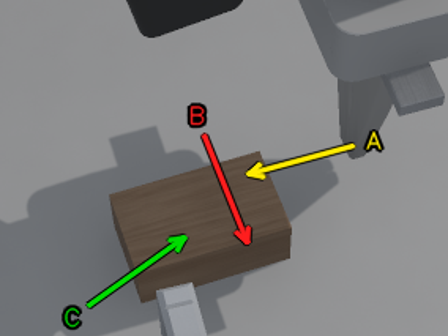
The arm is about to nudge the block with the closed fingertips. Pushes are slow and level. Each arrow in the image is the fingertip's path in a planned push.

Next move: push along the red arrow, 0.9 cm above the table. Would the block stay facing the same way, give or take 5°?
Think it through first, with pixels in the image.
The push goes from (204, 135) to (247, 242).
In the image, it goes mostly down.
The center of mass is at (200, 227).
The push's line passes right of the center of mass.
Pushing down, right of the center of mass, turns it clockwise.
Answer: No.
